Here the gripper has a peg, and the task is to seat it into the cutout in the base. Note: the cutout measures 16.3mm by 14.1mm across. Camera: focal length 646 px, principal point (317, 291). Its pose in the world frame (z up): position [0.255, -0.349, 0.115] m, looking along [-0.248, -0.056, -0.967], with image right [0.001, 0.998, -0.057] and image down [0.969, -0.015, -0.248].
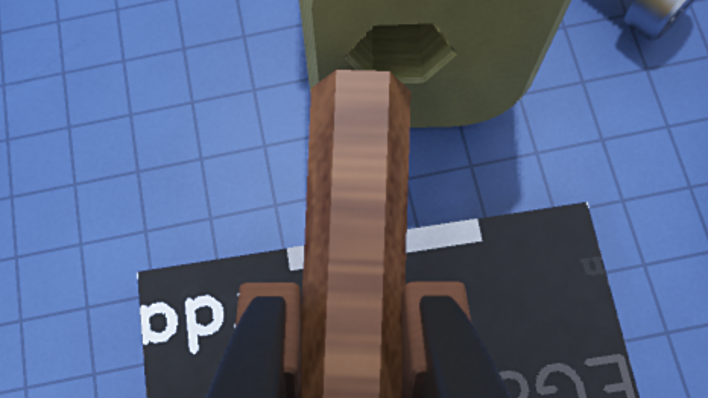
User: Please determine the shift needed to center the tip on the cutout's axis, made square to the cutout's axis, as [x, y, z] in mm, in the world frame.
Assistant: [0.0, 6.3, -0.1]
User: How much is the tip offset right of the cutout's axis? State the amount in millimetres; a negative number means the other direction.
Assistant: -6.3
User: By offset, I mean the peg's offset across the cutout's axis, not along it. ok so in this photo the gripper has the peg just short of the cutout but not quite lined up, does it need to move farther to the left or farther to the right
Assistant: farther to the right
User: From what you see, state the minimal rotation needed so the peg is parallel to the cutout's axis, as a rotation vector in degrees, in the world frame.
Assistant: [0, -9, 3]
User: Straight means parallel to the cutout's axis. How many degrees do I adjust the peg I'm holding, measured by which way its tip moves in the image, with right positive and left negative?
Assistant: -3°
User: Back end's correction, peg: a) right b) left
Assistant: a
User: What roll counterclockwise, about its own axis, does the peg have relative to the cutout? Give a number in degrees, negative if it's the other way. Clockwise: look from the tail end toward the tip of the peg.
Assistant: -2
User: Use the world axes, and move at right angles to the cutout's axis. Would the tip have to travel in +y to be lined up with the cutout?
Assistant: Yes
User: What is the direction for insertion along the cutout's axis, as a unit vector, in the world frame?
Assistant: [-1.00, 0.00, 0.00]
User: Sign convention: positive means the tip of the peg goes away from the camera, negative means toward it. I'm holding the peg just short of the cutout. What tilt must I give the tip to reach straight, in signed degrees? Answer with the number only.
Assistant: 8
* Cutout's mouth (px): (400, 56)
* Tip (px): (360, 89)
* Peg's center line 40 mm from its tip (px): (351, 348)
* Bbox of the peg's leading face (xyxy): [314, 70, 408, 106]
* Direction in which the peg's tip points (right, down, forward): [0.04, -0.99, 0.10]
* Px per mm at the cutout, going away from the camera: 3.8
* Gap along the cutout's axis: 5.6 mm
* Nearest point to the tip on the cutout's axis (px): (401, 88)
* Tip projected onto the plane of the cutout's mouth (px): (360, 57)
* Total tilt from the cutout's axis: 9°
